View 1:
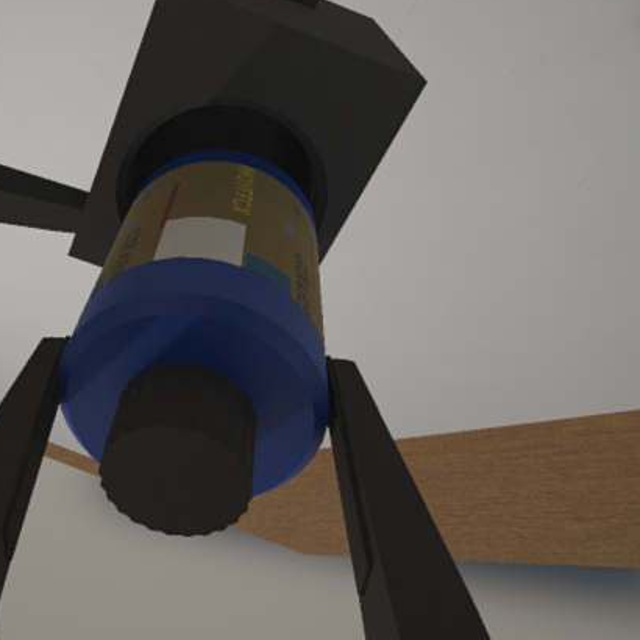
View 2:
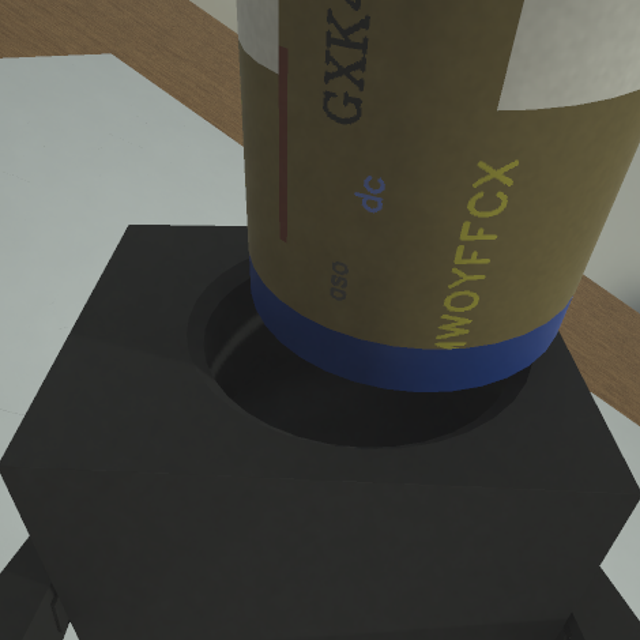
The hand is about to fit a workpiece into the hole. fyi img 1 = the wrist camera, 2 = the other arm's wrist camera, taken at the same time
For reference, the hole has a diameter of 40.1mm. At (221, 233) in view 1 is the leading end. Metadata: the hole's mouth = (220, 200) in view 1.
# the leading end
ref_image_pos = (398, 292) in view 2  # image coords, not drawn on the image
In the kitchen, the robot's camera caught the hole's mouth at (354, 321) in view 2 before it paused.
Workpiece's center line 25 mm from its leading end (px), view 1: (208, 298)
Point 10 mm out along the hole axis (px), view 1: (219, 222)
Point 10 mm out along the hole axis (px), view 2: (360, 254)
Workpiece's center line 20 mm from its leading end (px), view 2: (423, 146)
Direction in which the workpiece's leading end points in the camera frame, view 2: [0.02, 0.73, 0.69]
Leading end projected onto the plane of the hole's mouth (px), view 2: (396, 310)
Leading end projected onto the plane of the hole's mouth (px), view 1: (221, 226)
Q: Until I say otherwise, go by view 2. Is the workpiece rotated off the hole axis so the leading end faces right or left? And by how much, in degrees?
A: 1 degree left
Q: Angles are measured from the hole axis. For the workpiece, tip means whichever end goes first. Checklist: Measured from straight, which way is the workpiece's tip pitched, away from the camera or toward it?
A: The tip is pitched 5° away from the camera.
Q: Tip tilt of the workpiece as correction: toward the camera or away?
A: As correction, the tip should be tilted 5° toward the camera.
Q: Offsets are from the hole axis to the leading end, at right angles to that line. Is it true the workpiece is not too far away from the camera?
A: No
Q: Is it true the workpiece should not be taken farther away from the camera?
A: Yes
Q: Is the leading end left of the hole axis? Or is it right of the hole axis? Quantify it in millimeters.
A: 5 mm right
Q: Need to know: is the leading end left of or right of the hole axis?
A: Right
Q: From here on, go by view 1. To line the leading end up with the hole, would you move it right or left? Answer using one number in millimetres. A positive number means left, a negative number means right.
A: 0
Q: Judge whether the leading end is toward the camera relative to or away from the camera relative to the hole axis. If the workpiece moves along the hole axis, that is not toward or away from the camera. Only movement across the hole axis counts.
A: Away
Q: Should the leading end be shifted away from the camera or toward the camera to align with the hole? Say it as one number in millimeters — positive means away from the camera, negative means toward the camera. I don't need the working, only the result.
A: -6
